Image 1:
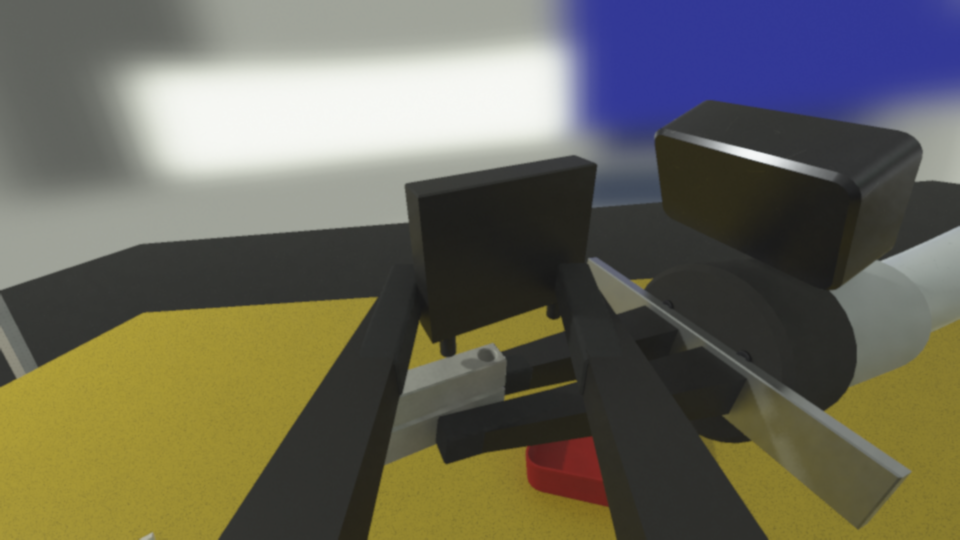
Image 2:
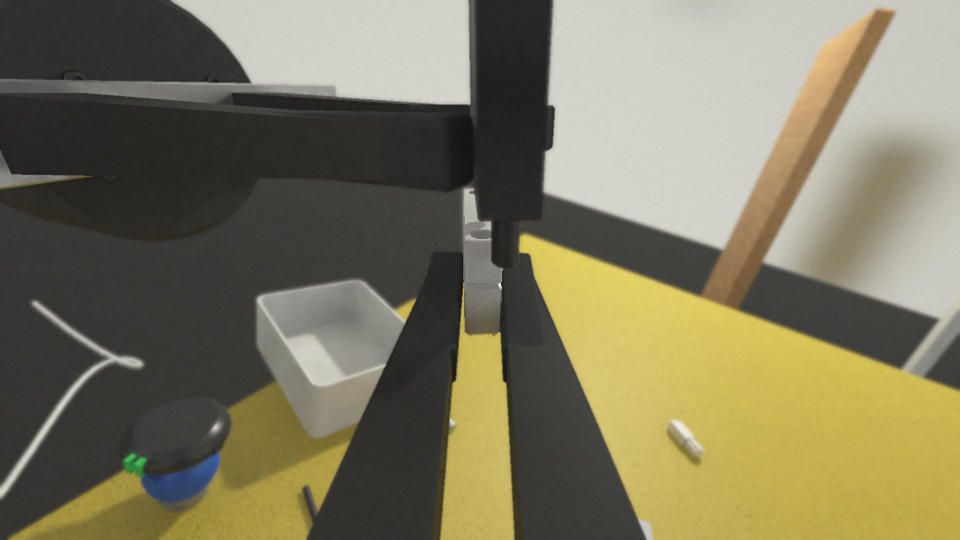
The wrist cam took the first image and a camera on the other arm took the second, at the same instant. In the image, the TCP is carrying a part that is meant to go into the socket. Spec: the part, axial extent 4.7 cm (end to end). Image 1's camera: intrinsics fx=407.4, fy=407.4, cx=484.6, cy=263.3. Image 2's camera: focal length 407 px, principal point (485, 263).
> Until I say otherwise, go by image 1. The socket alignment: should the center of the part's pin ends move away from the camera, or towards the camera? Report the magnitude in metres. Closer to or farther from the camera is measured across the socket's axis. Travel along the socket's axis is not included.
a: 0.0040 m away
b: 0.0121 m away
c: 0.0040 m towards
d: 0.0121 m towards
d

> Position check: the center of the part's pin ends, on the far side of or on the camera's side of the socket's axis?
Far side

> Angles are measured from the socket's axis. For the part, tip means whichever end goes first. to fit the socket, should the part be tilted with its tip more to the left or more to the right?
left

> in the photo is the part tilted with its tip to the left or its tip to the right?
right

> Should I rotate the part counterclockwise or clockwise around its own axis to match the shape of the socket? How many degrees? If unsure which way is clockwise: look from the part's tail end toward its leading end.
0°

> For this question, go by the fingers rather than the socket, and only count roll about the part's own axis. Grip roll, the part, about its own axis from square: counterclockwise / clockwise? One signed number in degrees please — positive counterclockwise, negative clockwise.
+28

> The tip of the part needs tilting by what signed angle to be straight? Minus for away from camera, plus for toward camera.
+2°

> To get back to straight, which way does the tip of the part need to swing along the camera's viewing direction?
Toward the camera
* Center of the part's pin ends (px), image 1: (503, 333)
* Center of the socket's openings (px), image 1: (429, 373)
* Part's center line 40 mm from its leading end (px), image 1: (506, 201)
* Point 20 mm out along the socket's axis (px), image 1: (425, 310)
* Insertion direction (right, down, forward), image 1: [-0.02, 0.88, 0.48]
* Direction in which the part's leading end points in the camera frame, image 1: [0.01, 0.86, 0.51]
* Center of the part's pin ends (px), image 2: (496, 230)
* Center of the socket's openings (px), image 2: (479, 209)
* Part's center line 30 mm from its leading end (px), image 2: (497, 58)
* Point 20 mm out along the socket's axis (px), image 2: (479, 125)
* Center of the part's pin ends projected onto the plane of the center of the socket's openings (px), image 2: (496, 245)
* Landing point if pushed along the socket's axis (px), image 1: (503, 342)
